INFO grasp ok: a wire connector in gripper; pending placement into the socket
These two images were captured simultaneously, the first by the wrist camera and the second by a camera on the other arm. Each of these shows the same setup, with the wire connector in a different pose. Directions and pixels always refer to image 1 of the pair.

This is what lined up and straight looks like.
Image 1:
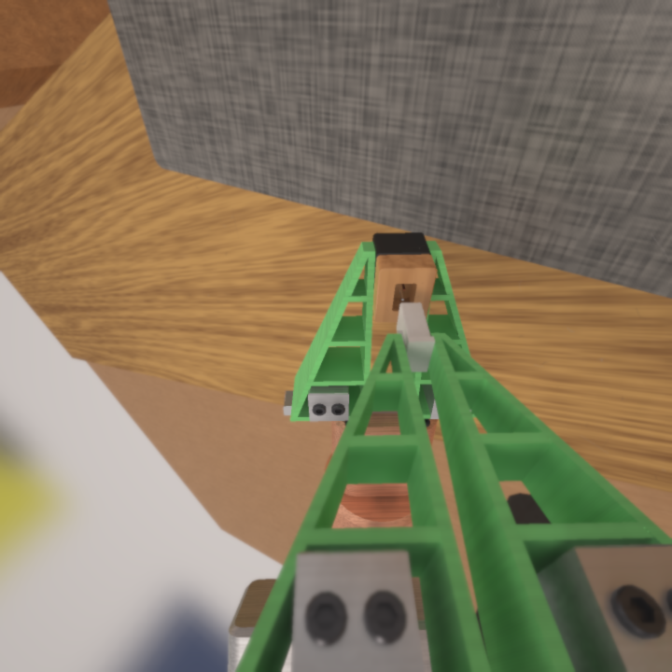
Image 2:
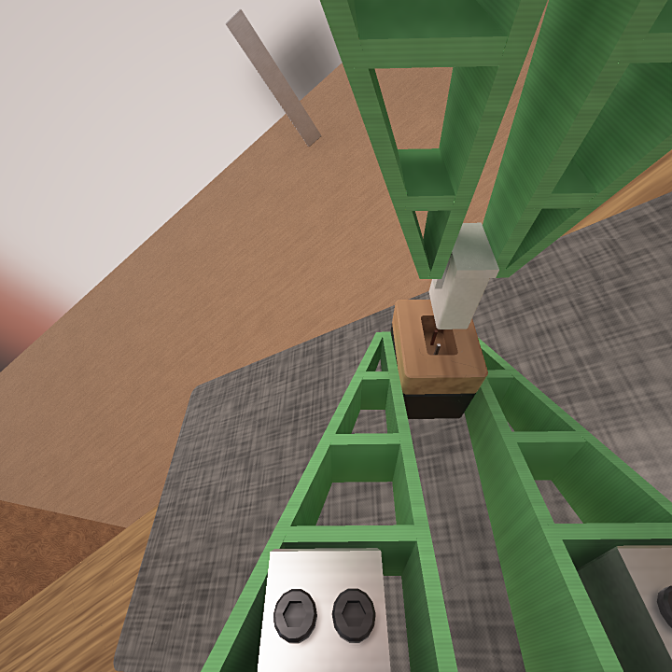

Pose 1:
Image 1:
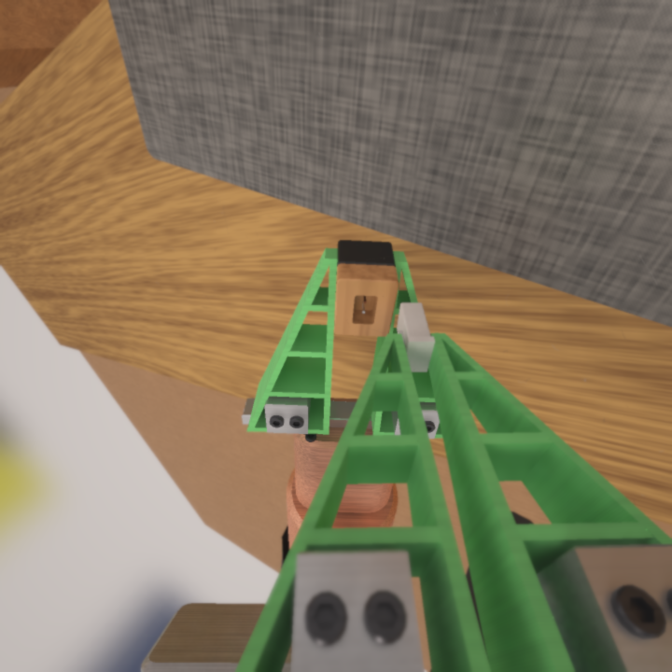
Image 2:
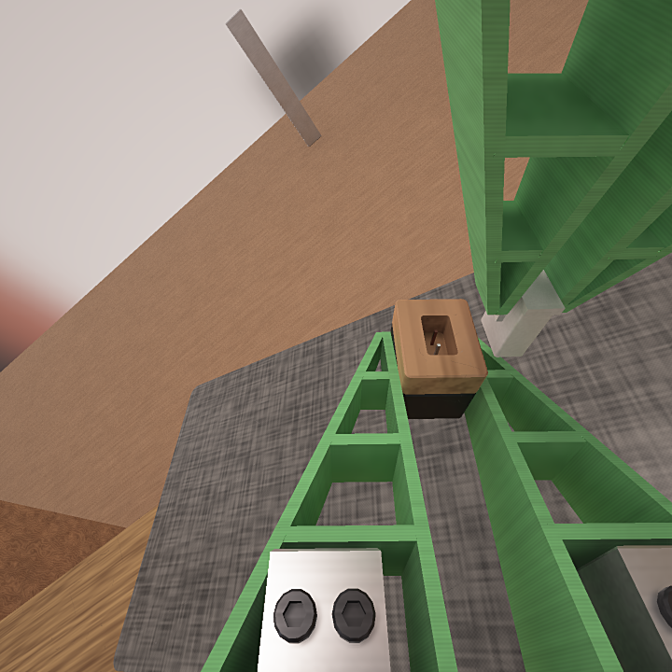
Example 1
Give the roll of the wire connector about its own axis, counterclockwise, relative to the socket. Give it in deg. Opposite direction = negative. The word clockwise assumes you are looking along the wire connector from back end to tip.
2.7
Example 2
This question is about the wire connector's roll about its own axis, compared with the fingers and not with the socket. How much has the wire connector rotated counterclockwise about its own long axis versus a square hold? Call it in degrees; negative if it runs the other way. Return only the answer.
0.0
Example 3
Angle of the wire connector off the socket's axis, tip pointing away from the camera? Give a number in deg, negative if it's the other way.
-0.4
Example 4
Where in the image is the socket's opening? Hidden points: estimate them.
[364, 310]
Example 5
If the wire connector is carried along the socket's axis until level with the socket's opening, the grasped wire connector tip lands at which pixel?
[408, 315]

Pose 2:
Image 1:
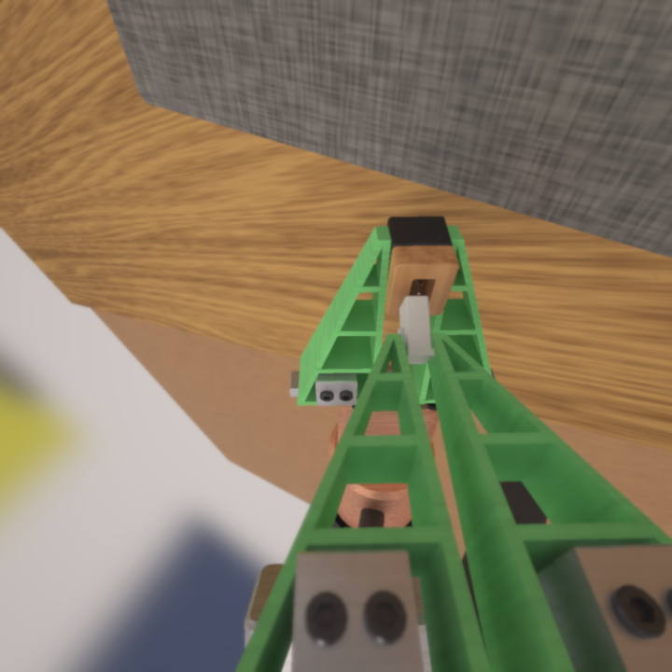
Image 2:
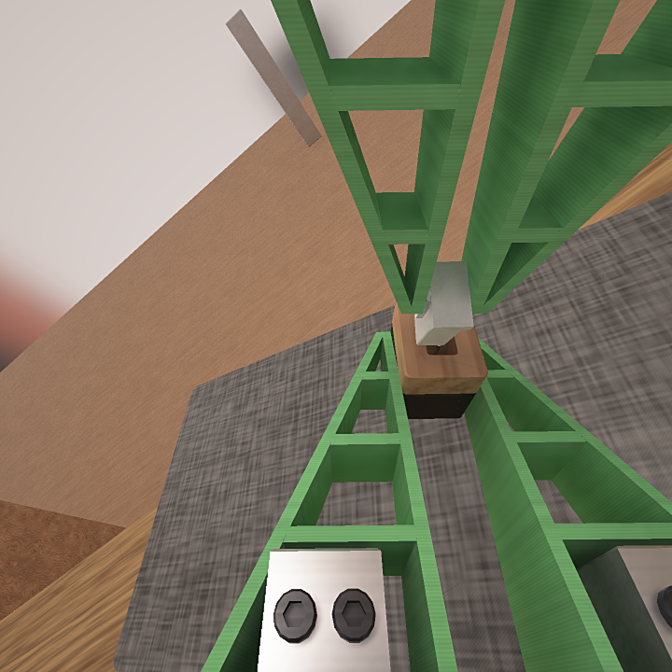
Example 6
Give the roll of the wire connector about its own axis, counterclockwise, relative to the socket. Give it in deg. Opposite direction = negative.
0.0
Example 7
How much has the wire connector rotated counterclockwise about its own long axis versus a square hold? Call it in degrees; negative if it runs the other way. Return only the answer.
0.2
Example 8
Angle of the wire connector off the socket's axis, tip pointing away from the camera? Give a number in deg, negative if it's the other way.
-20.7
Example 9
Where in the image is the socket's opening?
[420, 292]
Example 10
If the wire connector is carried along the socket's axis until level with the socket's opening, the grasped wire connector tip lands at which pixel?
[411, 291]

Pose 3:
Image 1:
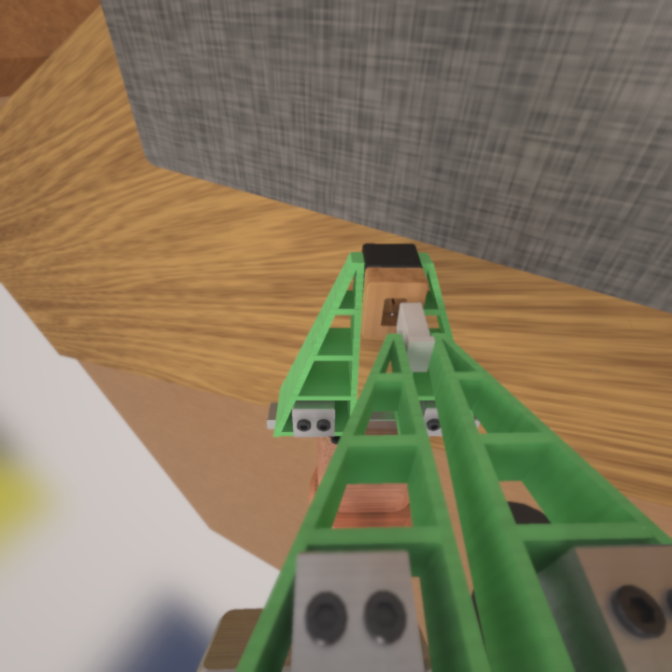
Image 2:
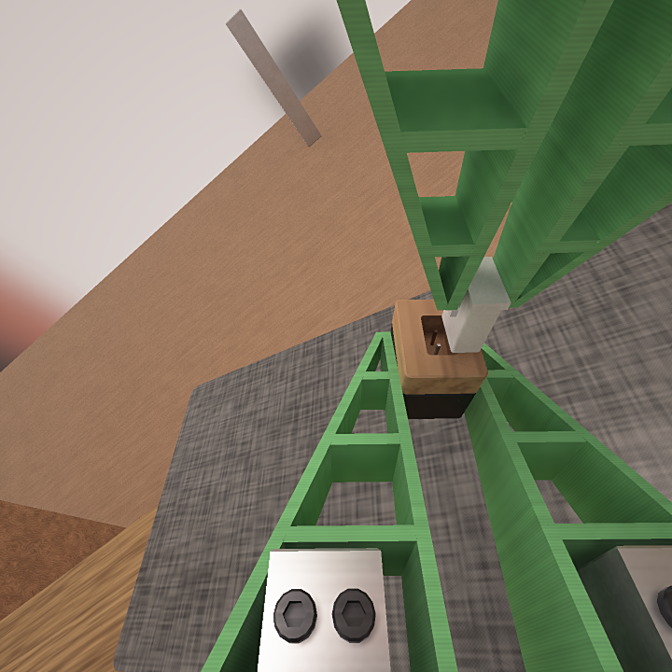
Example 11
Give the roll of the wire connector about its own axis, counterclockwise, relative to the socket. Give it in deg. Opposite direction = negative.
1.5
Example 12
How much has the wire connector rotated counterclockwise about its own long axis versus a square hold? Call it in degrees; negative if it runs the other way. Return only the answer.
0.0
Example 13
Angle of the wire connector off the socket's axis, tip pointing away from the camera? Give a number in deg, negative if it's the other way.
0.0
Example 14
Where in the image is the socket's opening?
[393, 312]
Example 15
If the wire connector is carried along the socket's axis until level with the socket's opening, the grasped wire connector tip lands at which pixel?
[408, 313]

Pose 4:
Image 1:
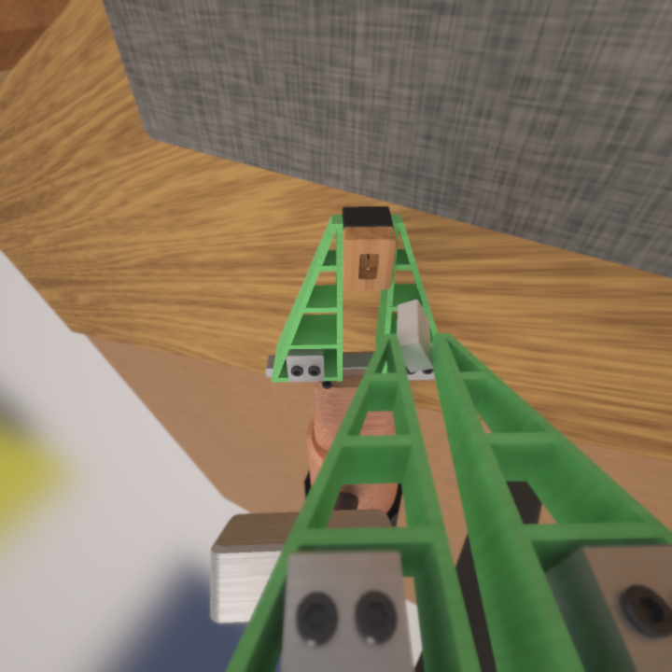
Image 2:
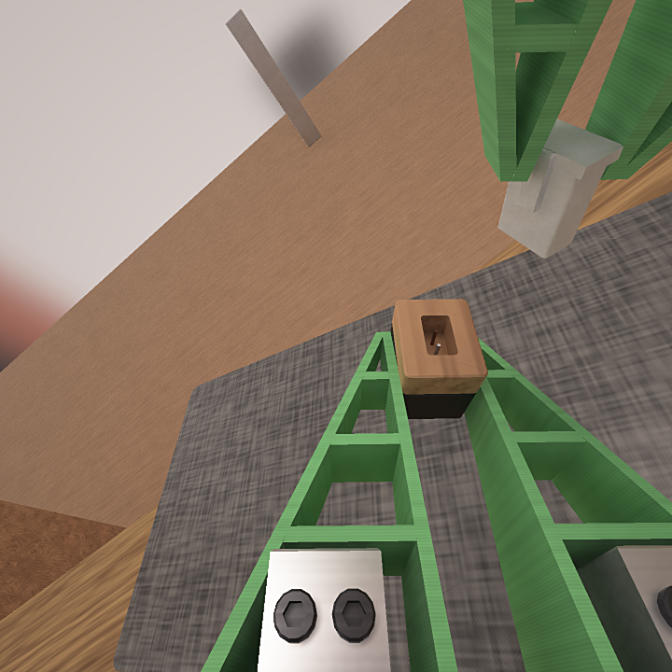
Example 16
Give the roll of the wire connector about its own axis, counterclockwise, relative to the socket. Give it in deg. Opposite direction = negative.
29.5
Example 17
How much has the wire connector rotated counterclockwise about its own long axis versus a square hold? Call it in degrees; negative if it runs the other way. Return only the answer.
29.6
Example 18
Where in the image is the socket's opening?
[368, 266]
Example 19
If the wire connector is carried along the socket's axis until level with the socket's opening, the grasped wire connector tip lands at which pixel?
[402, 261]
